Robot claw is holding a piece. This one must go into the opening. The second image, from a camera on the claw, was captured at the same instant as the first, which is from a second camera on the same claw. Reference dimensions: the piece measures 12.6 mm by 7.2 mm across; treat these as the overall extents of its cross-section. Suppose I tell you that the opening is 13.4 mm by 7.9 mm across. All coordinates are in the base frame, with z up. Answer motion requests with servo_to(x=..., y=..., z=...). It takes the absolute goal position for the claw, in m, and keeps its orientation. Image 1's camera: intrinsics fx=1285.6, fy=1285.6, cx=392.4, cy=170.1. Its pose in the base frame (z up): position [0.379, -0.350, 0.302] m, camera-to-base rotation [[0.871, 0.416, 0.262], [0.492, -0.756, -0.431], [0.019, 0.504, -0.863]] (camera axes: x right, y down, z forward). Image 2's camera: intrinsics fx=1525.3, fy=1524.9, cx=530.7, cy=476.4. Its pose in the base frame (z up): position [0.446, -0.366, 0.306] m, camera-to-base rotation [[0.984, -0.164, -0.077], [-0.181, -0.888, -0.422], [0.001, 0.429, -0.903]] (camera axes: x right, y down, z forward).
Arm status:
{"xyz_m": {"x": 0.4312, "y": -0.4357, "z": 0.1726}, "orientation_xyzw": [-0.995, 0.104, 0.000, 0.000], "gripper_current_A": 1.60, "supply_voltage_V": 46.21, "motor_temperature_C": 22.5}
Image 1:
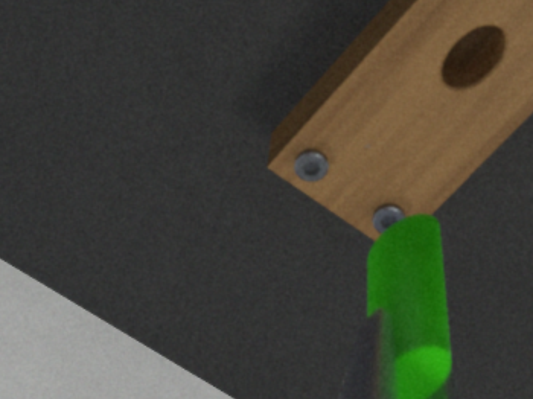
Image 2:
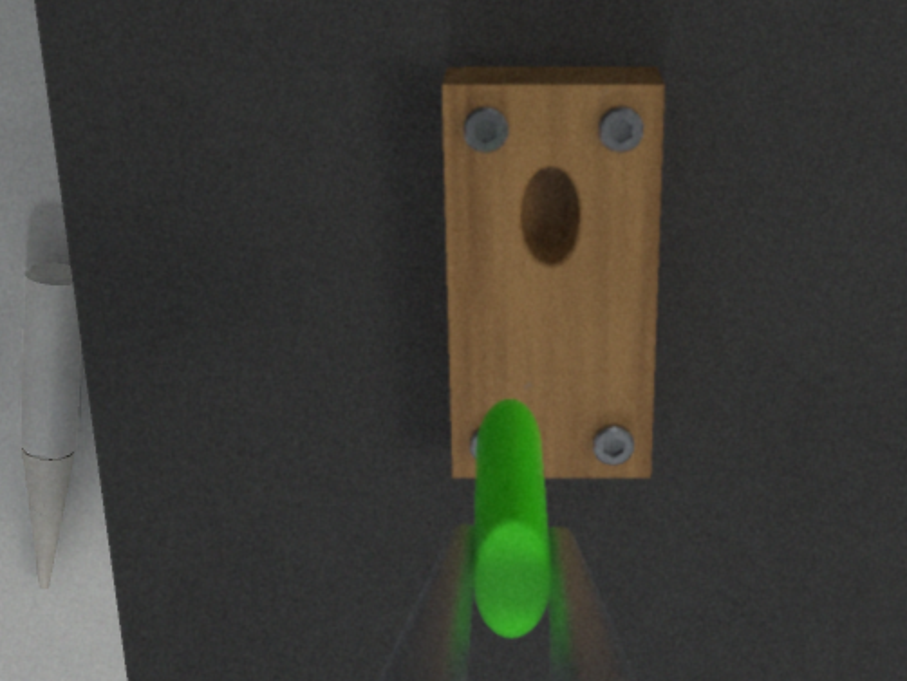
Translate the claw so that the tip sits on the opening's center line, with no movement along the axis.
servo_to(x=0.4387, y=-0.4230, z=0.1726)
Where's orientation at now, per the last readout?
[-0.995, 0.104, 0.000, 0.000]
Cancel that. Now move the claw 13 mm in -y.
servo_to(x=0.4312, y=-0.4487, z=0.1726)
